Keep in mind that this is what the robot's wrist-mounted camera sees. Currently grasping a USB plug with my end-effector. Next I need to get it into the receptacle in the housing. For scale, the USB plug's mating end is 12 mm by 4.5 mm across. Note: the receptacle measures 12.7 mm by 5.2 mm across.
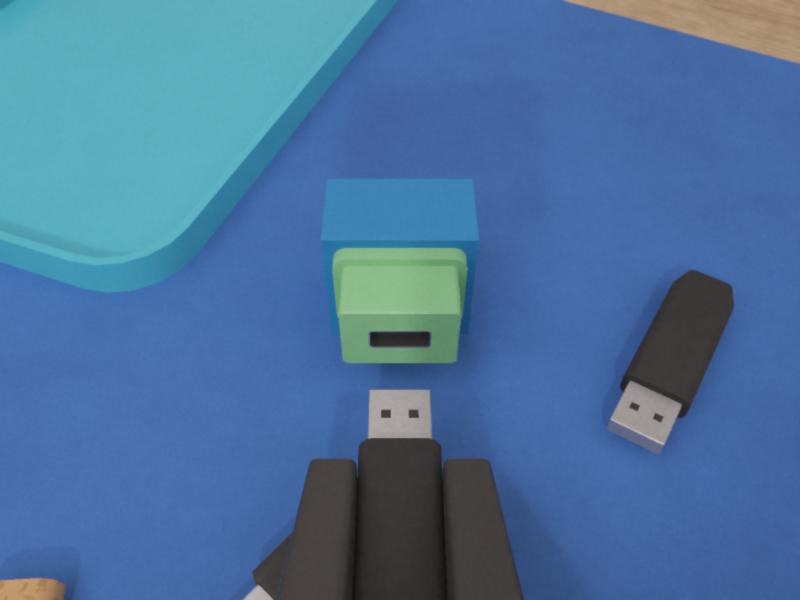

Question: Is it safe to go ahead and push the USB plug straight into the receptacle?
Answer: Yes. It's lined up and straight, so guide it straight in.
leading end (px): [399, 395]
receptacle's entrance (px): [399, 339]
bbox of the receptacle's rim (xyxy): [369, 331, 430, 346]
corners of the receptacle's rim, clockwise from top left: [369, 331], [430, 331], [429, 346], [370, 346]
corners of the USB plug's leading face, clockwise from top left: [369, 388], [430, 388], [429, 401], [370, 401]
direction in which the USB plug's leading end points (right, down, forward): [0.00, -0.75, 0.66]
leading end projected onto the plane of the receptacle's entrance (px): [399, 338]
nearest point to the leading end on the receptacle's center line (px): [399, 395]
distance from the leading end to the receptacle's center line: 0.2 mm
